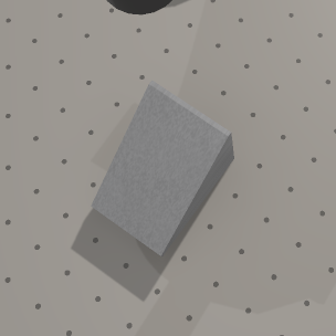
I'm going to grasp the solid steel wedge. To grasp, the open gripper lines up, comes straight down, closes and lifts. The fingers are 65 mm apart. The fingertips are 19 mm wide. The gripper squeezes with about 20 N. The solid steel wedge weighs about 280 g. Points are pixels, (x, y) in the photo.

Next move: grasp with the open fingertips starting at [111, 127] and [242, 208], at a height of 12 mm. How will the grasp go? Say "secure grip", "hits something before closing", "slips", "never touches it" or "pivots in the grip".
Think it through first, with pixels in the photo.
Way in: clear.
The fingers overlap it by 16 mm from their tips.
Width at the pads: 37 mm
Once gripped, the pads press on it head-on.
Weight: about 280 g
Center of mass: [170, 161], 1 mm horizontally from the middle of where it's gripped
The pads can hold that.
Answer: secure grip
